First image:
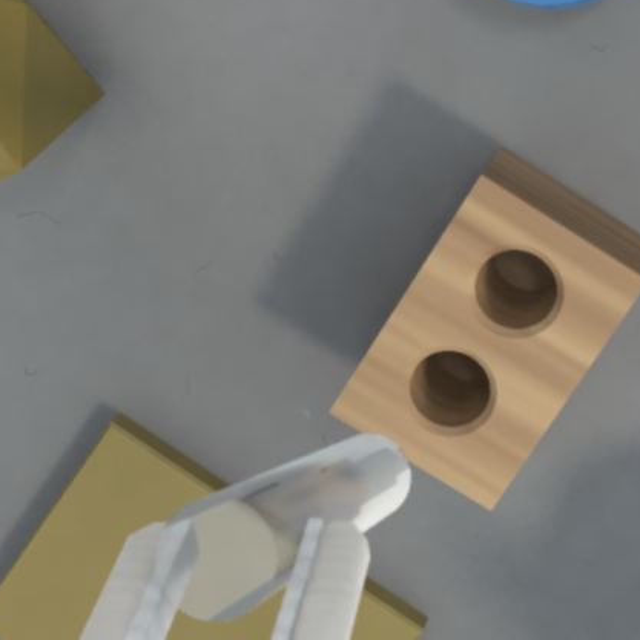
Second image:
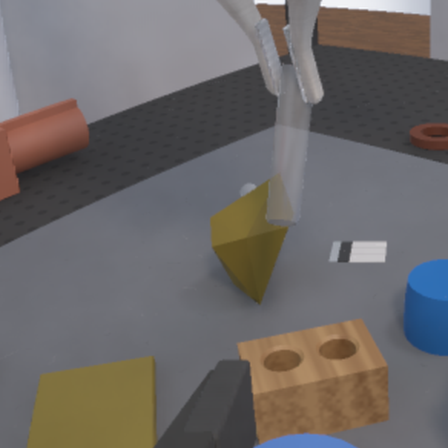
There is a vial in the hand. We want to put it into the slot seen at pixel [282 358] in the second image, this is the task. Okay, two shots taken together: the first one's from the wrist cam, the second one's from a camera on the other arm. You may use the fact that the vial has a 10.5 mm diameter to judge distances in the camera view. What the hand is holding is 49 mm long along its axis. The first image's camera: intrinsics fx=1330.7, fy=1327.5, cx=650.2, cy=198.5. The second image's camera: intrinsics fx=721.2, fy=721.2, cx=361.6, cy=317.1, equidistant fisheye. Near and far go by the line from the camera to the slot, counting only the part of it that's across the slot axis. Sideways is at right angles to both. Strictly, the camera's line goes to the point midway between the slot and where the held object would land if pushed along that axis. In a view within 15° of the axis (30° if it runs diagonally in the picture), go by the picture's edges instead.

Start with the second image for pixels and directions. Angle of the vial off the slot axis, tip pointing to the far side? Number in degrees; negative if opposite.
-12
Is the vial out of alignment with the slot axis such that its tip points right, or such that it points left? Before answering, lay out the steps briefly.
Tip at (282, 222)
30 mm back along its center line: (292, 128)
If it were straight, that would be at (273, 132)
The difference has a component of 19.3 px right
At about 3.31 px/mm, that's 19.3 / 3.31 = 5.8 mm
Its tail end leans asin(5.8 / 30) = 11° that way, so its tip points left
So: Left
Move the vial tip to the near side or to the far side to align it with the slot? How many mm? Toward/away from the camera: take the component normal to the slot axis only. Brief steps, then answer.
The second image: tip at (282, 222), slot at (282, 358)
The first image: tip at (370, 475), slot at (448, 391)
Let g be the gap along the axis, d the offset away from the second image's camera, and s the offset to the right in the second image
s ≈ 5.1 mm
In the second image it looks 42.2 mm out along the axis: 0.81 g + 0.59 d - 0.01 s = 42.2
In the first image it looks -4.2 mm across the axis (right is positive): -0.96 d + 0.27 s = -4.2
Solving: g = 47.9 mm, d = 5.8 mm
So: Near side, 5.8 mm
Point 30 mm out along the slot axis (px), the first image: (410, 471)
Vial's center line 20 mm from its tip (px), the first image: (320, 502)
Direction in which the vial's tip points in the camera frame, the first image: [0.05, 0.07, 1.00]
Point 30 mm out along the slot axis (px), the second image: (272, 282)
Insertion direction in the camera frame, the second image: [0.04, 0.83, 0.55]
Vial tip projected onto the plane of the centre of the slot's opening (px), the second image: (295, 346)
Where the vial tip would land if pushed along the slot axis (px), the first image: (440, 345)
